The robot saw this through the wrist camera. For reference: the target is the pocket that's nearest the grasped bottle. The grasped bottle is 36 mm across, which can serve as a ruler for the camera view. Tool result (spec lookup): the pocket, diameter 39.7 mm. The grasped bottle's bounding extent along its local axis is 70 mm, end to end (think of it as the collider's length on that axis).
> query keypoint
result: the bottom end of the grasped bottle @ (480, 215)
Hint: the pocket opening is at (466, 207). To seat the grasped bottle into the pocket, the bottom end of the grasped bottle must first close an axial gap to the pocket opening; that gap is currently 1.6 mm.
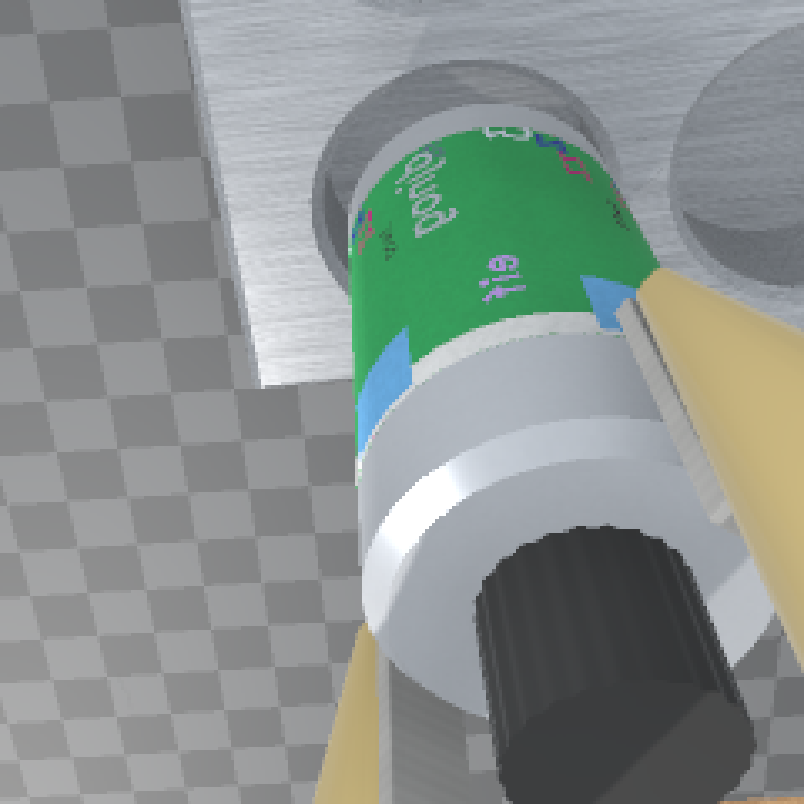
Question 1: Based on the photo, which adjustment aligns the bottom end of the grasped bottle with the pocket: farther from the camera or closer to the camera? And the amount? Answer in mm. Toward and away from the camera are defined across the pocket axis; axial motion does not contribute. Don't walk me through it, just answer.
closer, 1 mm
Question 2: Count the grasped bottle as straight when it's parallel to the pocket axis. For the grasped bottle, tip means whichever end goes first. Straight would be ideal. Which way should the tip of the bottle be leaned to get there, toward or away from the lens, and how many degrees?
Away from the lens, 5°
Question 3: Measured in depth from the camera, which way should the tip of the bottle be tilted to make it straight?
Away from the camera
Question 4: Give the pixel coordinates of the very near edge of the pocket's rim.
(434, 76)
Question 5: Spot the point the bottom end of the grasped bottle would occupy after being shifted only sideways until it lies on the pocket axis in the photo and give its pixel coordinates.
(468, 213)
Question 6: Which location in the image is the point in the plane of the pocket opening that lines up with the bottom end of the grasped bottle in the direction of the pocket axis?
(478, 210)
